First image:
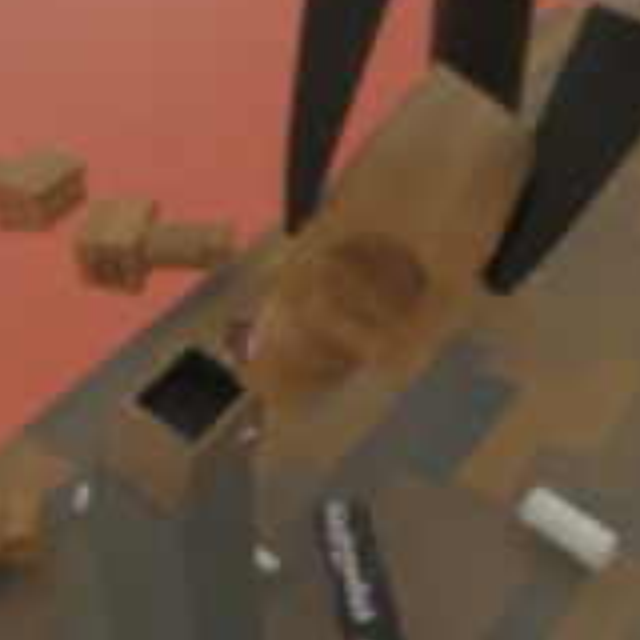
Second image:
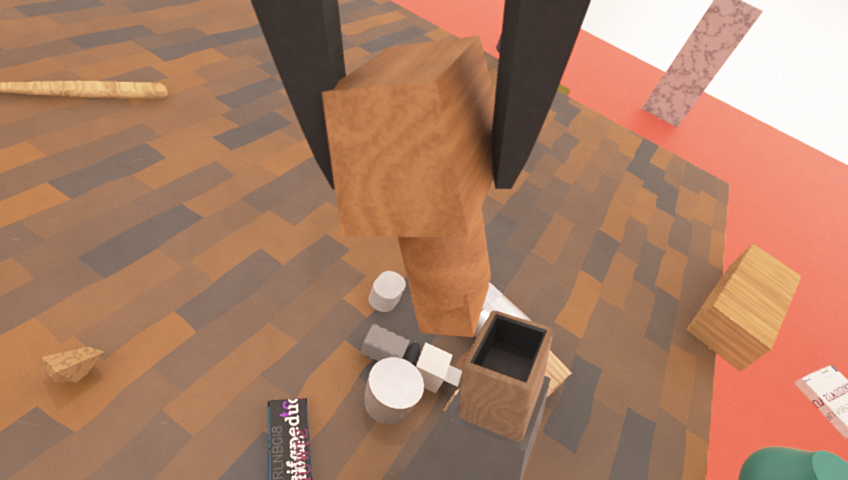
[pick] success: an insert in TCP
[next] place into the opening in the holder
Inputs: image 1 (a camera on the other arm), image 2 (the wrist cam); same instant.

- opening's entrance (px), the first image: [193, 391]
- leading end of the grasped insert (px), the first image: [284, 369]
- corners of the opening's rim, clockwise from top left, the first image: [136, 399], [193, 345], [249, 383], [194, 441]
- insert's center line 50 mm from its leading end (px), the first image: [398, 228]
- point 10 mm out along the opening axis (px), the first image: [202, 363]
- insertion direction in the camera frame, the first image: [-0.25, 0.63, 0.74]
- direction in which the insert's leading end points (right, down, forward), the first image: [-0.41, 0.52, 0.75]
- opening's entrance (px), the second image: [510, 345]
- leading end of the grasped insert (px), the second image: [456, 311]
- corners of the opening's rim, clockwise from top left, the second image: [497, 315], [544, 330], [524, 380], [473, 361]
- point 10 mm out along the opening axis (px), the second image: [513, 322]
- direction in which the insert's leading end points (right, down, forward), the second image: [0.18, 0.84, 0.51]
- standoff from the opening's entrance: 15.0 mm
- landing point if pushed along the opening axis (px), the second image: [454, 346]
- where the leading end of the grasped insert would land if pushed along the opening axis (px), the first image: [268, 410]

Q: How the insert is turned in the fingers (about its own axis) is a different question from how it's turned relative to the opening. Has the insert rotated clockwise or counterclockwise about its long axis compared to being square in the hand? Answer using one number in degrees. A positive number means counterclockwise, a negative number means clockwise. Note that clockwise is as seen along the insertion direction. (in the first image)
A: -17.8

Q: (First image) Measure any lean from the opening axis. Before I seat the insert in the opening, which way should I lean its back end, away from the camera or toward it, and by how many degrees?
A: Away from the camera, by 2.5 degrees.

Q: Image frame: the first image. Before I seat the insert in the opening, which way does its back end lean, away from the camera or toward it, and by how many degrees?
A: Toward the camera, by 2.5 degrees.

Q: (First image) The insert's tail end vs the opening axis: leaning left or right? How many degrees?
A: right, 10.7°

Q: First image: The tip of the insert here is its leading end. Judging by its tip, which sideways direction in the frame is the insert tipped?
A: Left

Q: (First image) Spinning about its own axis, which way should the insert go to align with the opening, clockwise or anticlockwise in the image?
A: It should go clockwise.

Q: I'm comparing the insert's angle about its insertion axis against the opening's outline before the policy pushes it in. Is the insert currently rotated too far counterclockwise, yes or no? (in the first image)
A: Yes.

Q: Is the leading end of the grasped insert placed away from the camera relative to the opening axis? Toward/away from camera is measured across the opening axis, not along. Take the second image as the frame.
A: no

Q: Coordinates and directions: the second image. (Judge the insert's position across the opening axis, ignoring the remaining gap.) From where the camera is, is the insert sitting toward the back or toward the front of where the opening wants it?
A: front
